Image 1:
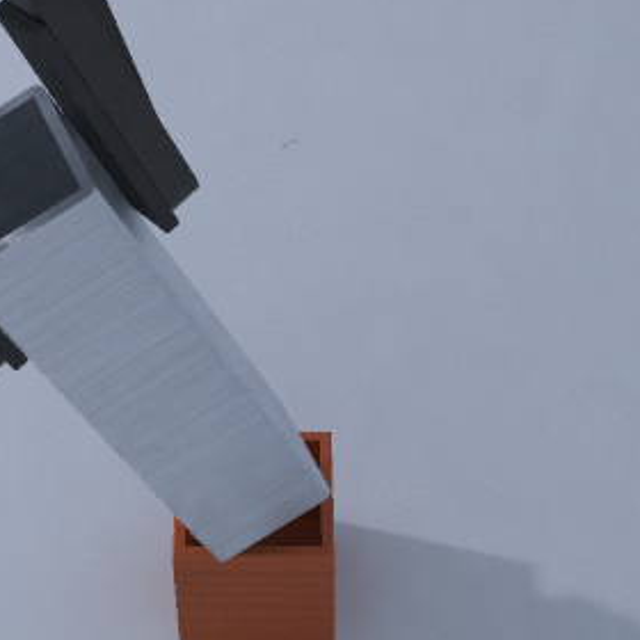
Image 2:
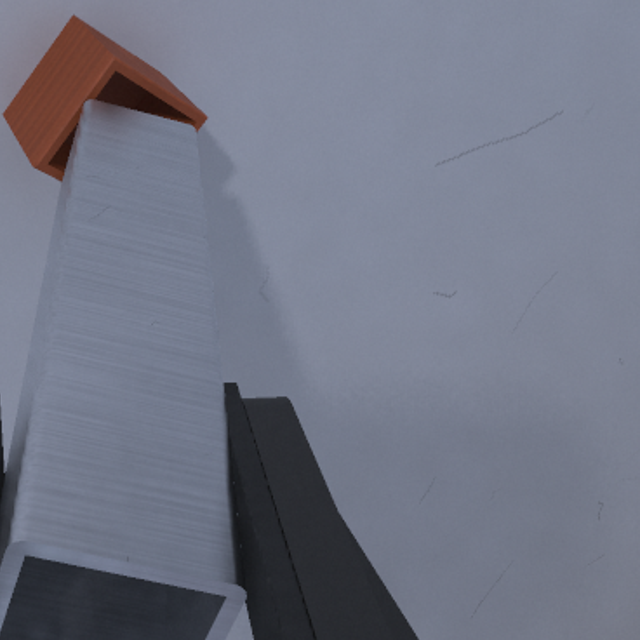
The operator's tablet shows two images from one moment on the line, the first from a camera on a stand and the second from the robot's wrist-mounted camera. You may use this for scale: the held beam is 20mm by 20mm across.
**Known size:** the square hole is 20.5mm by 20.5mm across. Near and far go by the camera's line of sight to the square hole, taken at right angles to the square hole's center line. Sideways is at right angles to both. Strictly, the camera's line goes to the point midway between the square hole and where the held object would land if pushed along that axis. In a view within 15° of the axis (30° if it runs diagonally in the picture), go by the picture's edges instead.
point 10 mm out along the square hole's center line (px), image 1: [251, 449]
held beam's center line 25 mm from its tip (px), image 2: [122, 240]

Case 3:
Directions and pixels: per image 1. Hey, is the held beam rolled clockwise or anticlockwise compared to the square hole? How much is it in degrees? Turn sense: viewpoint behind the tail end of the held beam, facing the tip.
anticlockwise, 23.3°

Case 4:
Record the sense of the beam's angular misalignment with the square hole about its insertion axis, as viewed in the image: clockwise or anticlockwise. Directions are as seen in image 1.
anticlockwise
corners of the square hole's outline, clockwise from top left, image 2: [115, 70], [196, 122], [131, 208], [47, 164]
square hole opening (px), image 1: [253, 491]
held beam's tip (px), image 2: [126, 161]

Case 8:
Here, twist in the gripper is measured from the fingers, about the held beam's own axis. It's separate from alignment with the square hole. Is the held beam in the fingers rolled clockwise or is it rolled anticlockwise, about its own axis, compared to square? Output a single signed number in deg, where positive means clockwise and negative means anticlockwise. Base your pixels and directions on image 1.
16.2

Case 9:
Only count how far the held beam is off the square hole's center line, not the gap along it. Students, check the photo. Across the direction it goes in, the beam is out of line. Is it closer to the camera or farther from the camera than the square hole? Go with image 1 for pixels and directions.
Closer

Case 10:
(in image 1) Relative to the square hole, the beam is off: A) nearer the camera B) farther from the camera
A

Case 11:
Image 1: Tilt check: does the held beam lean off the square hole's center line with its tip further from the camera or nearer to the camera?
further
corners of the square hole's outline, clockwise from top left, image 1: [189, 439], [319, 439], [321, 546], [184, 546]
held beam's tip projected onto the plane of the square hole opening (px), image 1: [249, 500]
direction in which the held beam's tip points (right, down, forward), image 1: [0.39, 0.55, 0.74]
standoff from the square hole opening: 0.5 cm

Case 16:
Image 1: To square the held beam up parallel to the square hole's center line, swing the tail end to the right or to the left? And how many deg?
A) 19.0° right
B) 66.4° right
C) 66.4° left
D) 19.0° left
A

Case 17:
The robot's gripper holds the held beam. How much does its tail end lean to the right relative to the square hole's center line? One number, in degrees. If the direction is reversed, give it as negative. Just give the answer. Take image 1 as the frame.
-19.0

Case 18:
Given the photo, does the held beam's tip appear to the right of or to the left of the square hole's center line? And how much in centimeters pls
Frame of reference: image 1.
left, 0.1 cm

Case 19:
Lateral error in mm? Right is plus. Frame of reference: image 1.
-1 mm
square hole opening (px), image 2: [124, 142]
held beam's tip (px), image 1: [248, 478]
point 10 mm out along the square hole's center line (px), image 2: [144, 168]
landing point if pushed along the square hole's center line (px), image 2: [116, 148]

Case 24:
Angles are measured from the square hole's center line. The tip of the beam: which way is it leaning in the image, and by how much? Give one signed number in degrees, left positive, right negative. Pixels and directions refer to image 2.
-17.8°

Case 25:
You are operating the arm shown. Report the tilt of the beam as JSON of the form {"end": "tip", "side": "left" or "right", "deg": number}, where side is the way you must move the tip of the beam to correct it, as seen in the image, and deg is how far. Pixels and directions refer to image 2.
{"end": "tip", "side": "left", "deg": 17.8}

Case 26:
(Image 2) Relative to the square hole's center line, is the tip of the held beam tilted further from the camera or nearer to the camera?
further
